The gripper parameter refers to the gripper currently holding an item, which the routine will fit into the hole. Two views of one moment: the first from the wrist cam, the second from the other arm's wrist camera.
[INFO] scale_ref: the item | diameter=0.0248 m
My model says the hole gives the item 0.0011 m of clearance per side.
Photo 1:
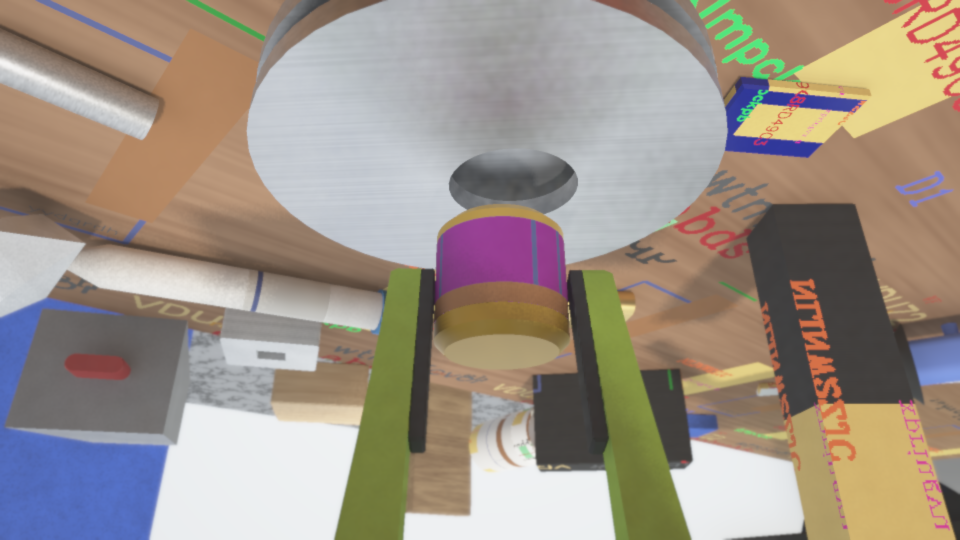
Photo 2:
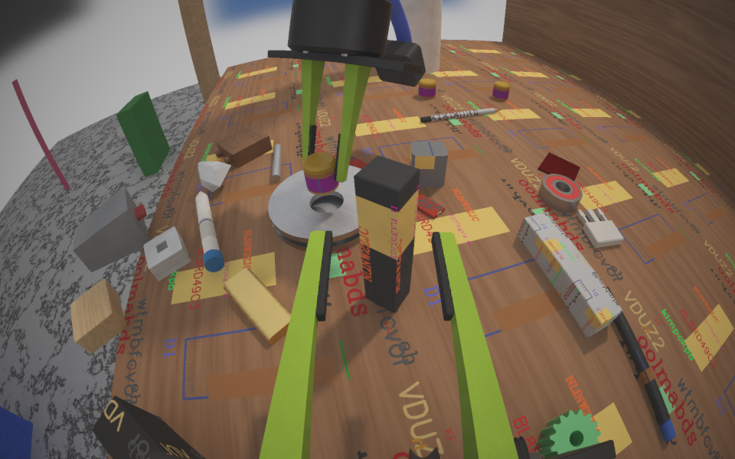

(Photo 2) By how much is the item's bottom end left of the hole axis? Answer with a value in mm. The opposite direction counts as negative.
+0.5

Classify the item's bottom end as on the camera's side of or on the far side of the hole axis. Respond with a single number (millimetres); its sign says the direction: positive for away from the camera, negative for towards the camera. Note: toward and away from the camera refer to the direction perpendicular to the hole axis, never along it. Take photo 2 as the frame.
+3.6

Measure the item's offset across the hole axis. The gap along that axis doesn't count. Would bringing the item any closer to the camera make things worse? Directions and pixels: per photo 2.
No

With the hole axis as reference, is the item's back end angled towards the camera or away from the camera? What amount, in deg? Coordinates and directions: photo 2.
0 deg

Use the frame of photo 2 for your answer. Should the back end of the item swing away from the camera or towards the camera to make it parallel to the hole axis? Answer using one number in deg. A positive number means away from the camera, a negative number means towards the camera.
0
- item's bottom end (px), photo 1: (500, 231)
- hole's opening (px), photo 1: (513, 187)
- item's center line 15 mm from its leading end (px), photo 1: (501, 301)
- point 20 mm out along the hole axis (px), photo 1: (515, 273)
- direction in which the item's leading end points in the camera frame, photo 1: [0.00, -0.90, 0.43]
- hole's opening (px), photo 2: (326, 201)
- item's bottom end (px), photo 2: (323, 186)
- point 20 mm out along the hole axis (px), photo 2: (323, 180)
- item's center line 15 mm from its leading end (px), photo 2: (320, 170)
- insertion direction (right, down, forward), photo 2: [0.04, 0.69, 0.72]
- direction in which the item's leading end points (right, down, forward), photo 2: [0.04, 0.69, 0.72]
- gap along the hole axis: 11.7 mm
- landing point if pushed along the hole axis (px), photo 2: (325, 198)
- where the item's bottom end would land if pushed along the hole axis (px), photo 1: (499, 181)

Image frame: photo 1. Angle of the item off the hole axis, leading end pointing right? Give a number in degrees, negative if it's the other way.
0
